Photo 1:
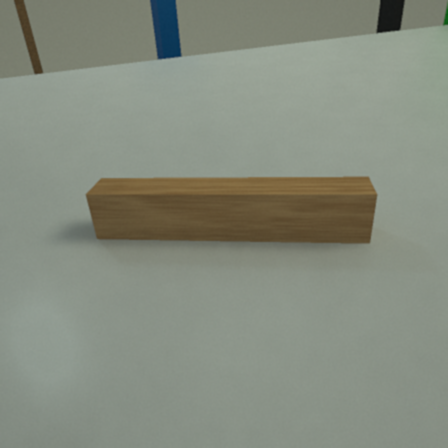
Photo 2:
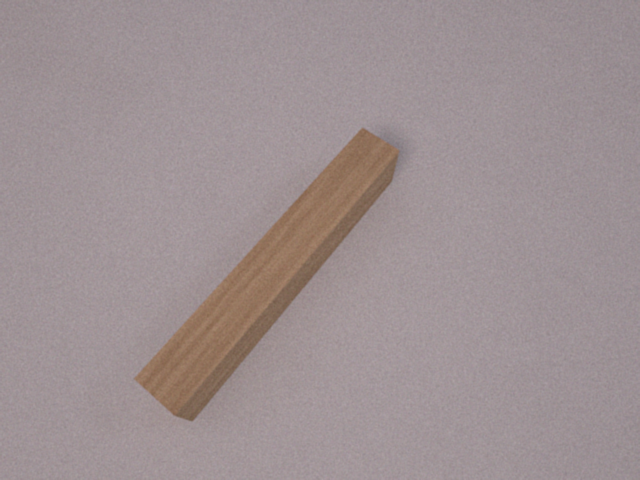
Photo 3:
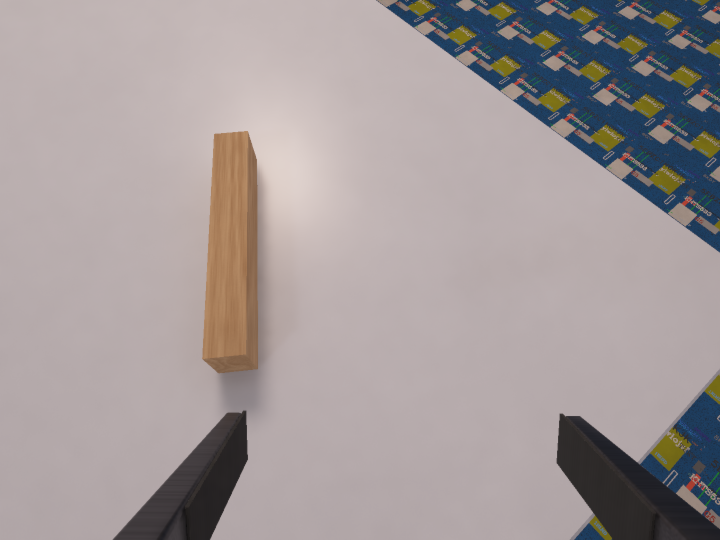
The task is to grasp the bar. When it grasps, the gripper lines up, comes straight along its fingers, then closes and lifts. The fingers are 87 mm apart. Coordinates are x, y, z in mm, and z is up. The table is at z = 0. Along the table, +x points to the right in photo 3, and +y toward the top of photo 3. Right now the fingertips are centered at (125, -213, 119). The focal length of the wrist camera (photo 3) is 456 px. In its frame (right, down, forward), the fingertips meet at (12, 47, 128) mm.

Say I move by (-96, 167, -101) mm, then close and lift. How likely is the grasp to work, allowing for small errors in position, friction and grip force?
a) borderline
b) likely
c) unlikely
b
